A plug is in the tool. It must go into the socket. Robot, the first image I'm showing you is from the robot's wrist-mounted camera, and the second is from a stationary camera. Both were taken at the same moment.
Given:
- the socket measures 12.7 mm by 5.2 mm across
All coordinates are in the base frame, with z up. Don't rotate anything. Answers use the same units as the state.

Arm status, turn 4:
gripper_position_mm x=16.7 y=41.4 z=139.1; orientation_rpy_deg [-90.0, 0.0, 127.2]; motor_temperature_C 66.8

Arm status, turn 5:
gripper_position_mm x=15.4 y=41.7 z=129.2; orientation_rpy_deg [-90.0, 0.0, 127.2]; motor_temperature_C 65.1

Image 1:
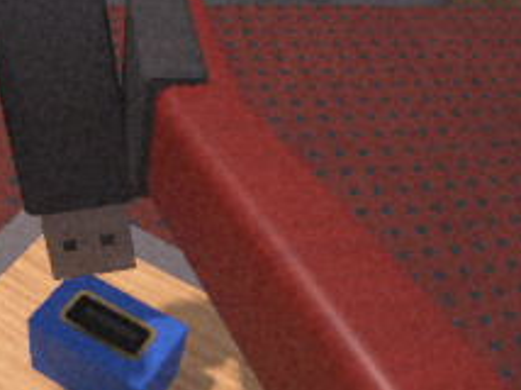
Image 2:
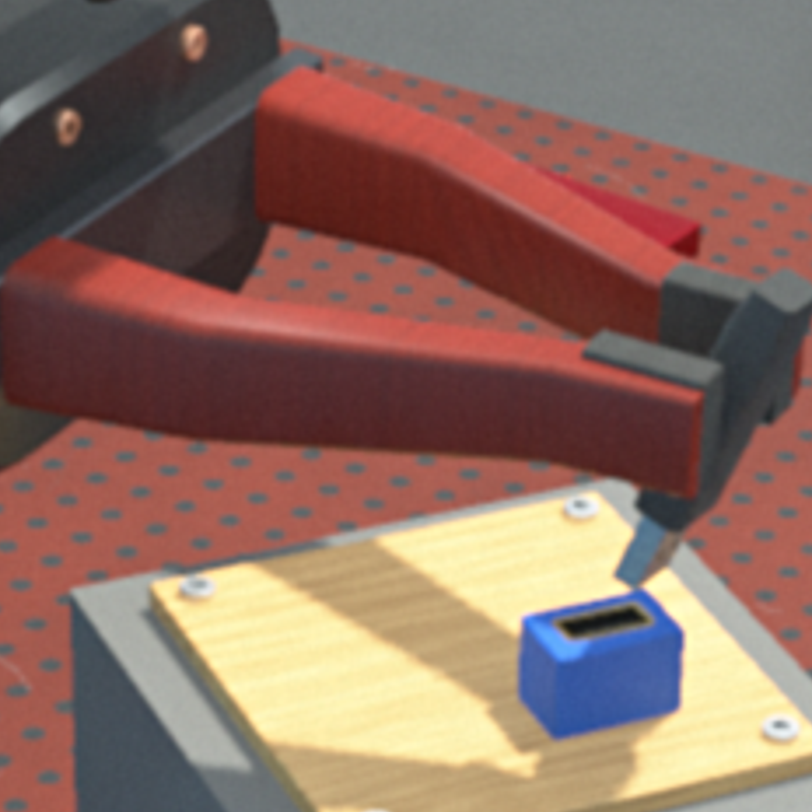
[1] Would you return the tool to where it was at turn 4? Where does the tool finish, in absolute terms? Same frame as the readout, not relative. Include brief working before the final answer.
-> Now at x=15.4 y=41.7 z=129.2
Move by x=1.3 y=-0.3 z=9.9
x: 15.4 + 1.3 = 16.7
y: 41.7 - 0.3 = 41.4
z: 129.2 + 9.9 = 139.1
Final answer: x=16.7 y=41.4 z=139.1
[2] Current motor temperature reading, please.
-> 65.1 C
